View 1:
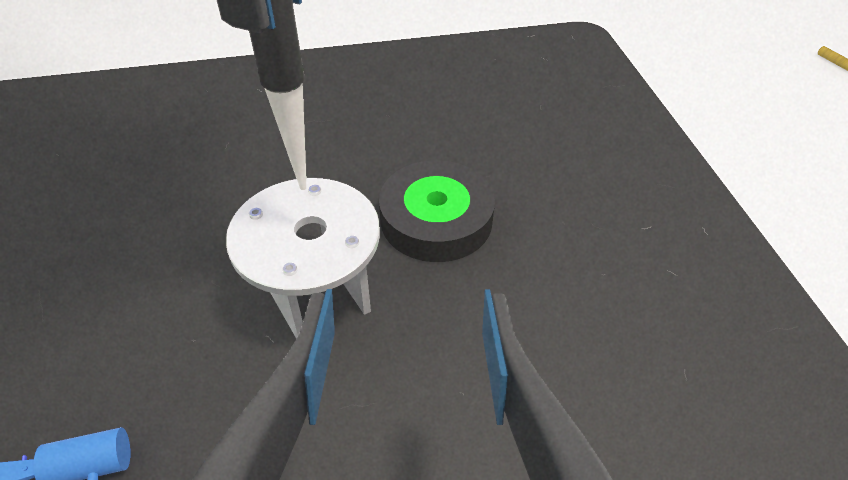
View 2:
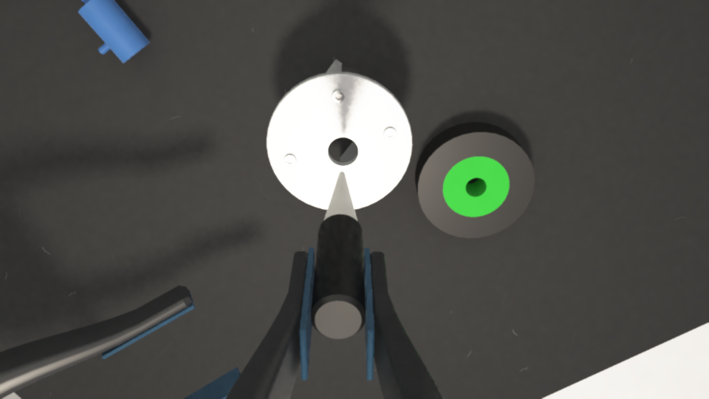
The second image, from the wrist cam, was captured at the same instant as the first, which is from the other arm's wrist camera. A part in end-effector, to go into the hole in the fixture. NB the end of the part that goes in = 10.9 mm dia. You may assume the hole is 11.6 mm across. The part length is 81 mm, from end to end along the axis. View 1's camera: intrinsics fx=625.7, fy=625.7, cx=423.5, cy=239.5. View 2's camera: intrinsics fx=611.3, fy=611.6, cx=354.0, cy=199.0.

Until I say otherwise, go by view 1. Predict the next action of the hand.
It's lined up and straight, so push it straight in.
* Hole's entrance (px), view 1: (310, 227)
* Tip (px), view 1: (303, 187)
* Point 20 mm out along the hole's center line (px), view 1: (302, 186)
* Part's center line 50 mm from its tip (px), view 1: (277, 53)
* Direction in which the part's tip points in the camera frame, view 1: [0.00, 0.67, 0.74]
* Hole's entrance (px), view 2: (343, 151)
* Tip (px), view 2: (341, 174)
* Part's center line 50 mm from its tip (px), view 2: (340, 248)
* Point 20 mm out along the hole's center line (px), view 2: (342, 173)
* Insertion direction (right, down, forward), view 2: [-0.01, -0.44, 0.90]
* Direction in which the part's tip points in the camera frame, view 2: [-0.01, -0.44, 0.90]
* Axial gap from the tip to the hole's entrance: 0.0197 m
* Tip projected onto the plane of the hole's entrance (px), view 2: (342, 152)
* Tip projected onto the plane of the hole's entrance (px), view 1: (311, 228)
